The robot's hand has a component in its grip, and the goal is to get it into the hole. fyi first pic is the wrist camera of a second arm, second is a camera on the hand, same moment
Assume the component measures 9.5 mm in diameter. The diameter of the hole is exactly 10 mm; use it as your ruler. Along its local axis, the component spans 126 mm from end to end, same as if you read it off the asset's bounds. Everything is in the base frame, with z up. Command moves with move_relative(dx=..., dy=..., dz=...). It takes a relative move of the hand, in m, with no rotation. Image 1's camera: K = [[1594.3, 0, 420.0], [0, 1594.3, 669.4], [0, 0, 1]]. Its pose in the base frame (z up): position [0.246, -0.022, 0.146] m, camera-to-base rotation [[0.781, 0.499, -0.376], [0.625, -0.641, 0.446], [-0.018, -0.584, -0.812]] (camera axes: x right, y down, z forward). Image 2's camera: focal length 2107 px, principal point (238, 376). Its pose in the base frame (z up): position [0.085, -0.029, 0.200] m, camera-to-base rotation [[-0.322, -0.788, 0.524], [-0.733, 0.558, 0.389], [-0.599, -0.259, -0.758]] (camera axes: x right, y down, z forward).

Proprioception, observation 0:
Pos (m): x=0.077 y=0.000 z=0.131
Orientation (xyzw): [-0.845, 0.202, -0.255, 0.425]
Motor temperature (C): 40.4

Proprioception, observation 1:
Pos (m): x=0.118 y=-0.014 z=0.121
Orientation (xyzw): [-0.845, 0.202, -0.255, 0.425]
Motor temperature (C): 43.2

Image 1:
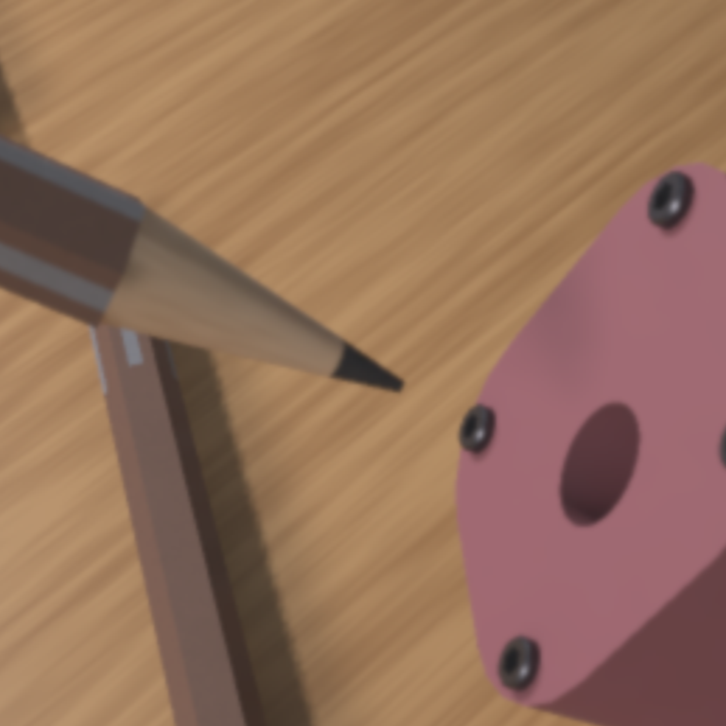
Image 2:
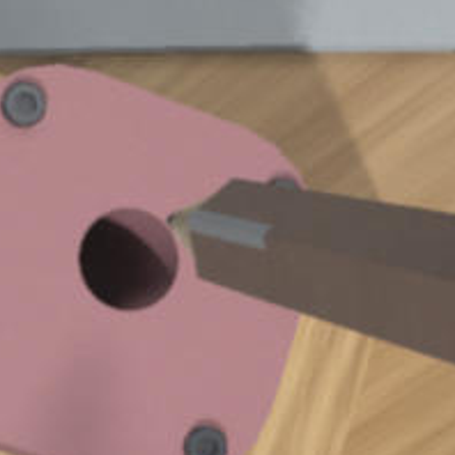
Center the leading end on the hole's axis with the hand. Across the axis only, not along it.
move_relative(dx=-0.002, dy=0.001, dz=-0.002)
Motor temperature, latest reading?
43.2 C
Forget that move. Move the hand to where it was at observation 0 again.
move_relative(dx=-0.041, dy=0.014, dz=0.010)
